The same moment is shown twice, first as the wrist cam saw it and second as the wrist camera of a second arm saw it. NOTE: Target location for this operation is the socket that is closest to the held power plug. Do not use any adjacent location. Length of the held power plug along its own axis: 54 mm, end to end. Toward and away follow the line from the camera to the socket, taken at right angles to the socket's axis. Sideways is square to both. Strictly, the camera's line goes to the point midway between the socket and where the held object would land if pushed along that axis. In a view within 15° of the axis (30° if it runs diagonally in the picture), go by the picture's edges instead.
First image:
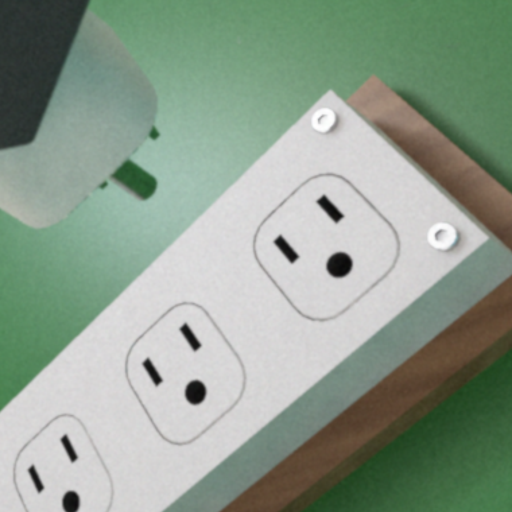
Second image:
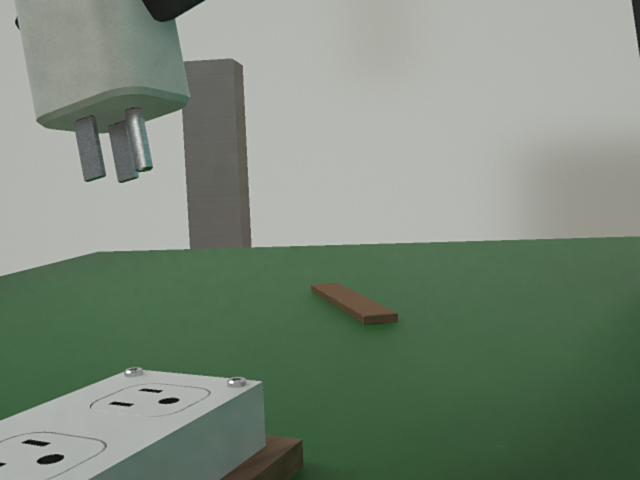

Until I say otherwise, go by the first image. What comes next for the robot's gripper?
Swing the held power plug's tail end 6 degrees toward the bottom of the picture and 10 degrees nearer to the camera, pivoting on its tip. Move the held power plug 3.9 mm toward the top of the picture and 1.4 mm nearer to the camera. Then push it straight in.
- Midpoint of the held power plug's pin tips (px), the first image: [136, 170]
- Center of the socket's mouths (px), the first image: [322, 245]
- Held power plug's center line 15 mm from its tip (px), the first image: [78, 128]
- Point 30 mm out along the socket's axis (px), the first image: [248, 205]
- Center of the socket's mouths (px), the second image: [151, 398]
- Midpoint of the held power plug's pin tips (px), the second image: [127, 175]
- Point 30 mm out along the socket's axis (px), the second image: [144, 291]
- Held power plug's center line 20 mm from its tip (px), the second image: [113, 102]
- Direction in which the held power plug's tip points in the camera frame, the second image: [0.19, 0.98, -0.04]
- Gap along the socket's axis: 61.5 mm
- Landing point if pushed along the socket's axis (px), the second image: [141, 403]
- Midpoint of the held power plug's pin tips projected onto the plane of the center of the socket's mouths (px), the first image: [307, 258]
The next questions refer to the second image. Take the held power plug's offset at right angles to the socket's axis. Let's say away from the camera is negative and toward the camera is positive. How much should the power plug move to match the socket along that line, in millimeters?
-3.2 mm
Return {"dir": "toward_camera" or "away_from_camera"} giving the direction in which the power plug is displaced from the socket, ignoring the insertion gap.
{"dir": "toward_camera"}
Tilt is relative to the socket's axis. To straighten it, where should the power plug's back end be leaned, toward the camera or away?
It should be leaned toward the camera.
